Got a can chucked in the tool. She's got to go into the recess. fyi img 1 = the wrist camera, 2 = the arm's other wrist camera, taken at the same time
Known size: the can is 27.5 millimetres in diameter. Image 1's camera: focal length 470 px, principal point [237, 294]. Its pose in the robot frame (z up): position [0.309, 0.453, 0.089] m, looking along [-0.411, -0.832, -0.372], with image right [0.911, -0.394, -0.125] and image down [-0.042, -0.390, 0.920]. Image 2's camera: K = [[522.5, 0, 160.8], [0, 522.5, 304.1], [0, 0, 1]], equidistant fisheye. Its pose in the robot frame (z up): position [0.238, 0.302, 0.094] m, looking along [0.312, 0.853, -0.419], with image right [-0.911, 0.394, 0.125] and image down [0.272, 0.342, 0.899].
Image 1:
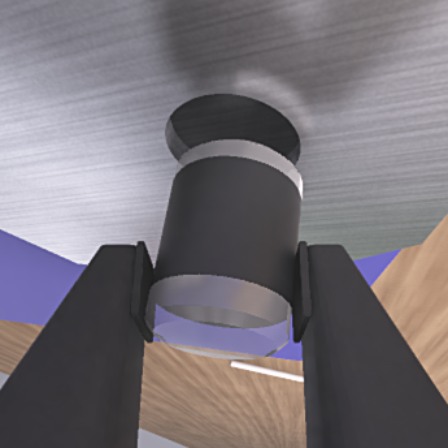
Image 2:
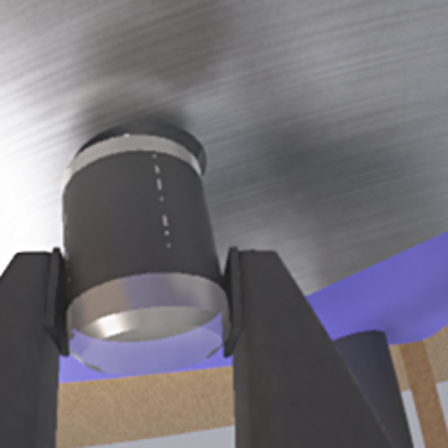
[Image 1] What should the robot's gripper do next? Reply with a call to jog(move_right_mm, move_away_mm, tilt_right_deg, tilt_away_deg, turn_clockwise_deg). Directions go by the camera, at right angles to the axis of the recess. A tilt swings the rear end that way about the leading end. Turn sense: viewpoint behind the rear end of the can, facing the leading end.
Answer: jog(-2.5, -3.8, 0, 0, 0)
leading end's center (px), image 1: [239, 176]
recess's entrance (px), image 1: [232, 146]
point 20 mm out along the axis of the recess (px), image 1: [219, 227]
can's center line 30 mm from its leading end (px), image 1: [220, 304]
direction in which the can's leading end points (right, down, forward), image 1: [0.13, -0.92, 0.37]
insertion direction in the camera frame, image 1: [0.13, -0.92, 0.37]
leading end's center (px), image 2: [130, 175]
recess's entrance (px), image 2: [139, 170]
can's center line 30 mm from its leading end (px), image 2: [147, 311]
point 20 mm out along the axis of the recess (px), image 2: [150, 250]
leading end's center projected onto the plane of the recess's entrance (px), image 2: [128, 158]
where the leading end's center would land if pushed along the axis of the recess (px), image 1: [242, 159]

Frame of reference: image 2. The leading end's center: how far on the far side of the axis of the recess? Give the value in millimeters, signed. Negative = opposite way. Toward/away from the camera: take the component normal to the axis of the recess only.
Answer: -4.1

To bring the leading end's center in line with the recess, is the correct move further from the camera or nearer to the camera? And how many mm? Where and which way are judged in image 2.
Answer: further, 4.1 mm
